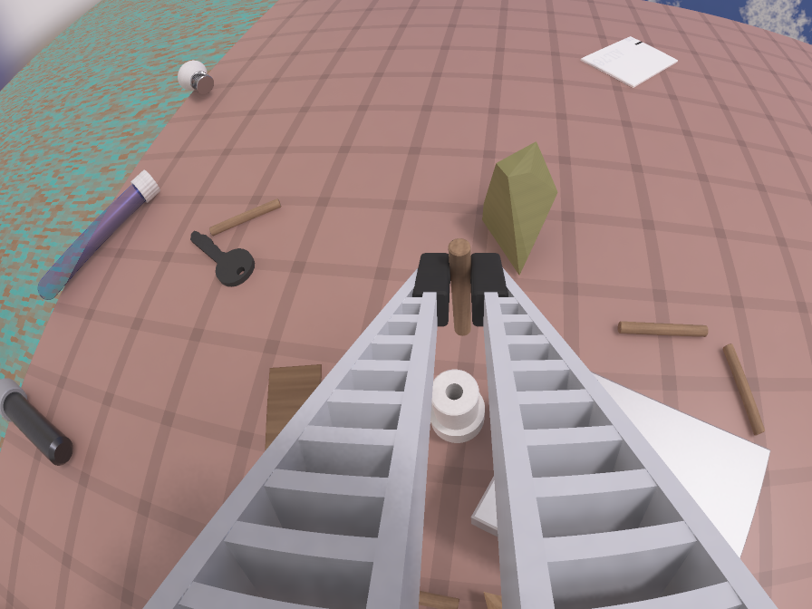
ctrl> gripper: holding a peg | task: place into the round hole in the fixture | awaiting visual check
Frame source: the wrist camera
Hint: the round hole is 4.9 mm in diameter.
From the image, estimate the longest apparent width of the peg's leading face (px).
17 px
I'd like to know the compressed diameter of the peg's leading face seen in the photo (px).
15 px
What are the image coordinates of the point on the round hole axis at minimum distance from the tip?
(452, 377)
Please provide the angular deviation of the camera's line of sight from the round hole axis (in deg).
19°
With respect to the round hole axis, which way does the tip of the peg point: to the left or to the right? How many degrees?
0°
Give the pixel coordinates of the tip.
(462, 329)
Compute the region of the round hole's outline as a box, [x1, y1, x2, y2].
[445, 383, 462, 399]
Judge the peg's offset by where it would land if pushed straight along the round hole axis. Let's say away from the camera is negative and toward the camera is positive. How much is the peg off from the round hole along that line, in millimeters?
-14 mm
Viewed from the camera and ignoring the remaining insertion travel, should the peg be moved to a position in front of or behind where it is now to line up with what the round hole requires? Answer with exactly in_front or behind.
in_front
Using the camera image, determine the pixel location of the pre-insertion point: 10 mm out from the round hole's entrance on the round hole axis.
(452, 378)
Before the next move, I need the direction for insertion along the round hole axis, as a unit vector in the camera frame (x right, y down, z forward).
[0.03, 0.54, 0.84]
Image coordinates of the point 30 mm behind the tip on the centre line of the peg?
(460, 264)
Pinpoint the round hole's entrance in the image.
(454, 391)
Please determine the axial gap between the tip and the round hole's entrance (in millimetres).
11 mm
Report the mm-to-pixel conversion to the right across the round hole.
3.6
